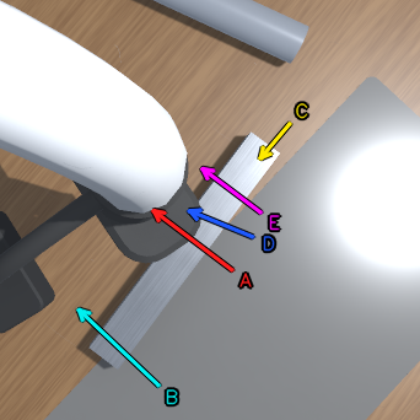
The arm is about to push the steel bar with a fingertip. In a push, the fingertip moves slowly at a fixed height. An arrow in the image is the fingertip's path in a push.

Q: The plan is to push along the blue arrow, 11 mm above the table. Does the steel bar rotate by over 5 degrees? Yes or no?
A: Yes
